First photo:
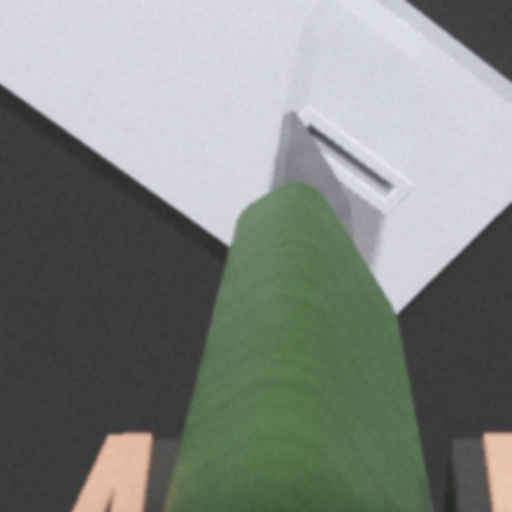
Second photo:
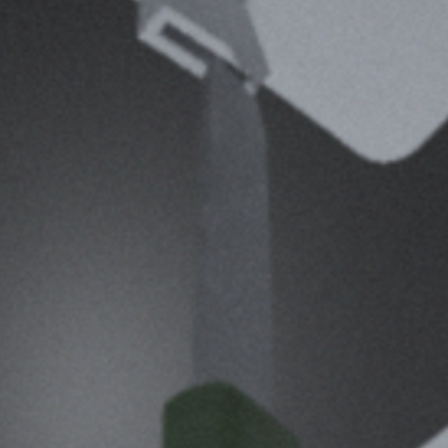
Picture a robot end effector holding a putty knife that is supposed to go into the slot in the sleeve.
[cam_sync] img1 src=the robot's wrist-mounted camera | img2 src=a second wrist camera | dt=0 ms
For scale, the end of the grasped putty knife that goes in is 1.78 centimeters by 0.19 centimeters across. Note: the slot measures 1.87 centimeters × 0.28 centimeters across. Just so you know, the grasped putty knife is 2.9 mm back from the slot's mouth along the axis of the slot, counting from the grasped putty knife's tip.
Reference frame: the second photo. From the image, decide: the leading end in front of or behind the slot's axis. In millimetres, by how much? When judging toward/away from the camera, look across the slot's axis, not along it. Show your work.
The second photo: leading end at x=235, y=78, slot at x=205, y=54
The first photo: leading end at x=316, y=149, slot at x=347, y=162
Let g be the gap along the axis, d the offset away from the second photo's camera, and s the offset to the right in the second photo
s ≈ 4.4 mm
In the second photo it looks 5.3 mm out along the axis: 0.32 g + 0.95 d - 0.04 s = 5.3
In the first photo it looks -1.6 mm out along the axis: 0.5 g - 0.84 d + 0.22 s = -1.6
Solving: g = 2.9 mm, d = 4.8 mm
Answer: behind, 4.8 mm

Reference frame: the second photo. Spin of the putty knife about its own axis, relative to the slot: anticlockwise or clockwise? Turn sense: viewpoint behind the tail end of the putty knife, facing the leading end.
clockwise

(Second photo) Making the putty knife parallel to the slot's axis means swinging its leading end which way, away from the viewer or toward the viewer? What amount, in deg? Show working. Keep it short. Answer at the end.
If it were straight, the putty knife would be seen about 21° from end-on
It's seen about 38° from end-on
Its tail end leans 38 - 21 = 17° away from the viewer, so its leading end points toward the viewer
Answer: away, 17°

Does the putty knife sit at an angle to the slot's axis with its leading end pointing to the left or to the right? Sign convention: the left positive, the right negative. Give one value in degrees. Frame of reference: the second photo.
-7

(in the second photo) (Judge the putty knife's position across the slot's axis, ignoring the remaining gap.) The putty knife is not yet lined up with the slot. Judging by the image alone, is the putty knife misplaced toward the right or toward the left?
Toward the right

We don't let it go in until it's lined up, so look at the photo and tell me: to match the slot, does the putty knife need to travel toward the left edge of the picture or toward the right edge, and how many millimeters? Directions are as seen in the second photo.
Toward the left edge, 4.4 mm

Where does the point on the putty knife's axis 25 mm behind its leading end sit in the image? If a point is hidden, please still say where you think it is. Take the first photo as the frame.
x=316, y=183

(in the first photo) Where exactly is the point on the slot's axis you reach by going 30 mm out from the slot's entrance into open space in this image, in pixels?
x=336, y=263

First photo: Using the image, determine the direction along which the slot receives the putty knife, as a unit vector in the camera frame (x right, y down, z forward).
[0.08, -0.35, 0.93]

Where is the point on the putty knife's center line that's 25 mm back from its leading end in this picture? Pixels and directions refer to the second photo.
x=235, y=172

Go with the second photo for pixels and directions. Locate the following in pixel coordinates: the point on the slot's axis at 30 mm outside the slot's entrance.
x=215, y=116

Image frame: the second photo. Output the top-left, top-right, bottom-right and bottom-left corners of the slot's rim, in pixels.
x=167, y=21, x=250, y=76, x=241, y=87, x=158, y=33

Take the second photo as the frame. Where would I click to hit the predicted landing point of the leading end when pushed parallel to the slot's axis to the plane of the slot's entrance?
x=234, y=73

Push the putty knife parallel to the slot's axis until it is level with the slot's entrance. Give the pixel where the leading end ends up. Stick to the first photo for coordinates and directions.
x=317, y=141
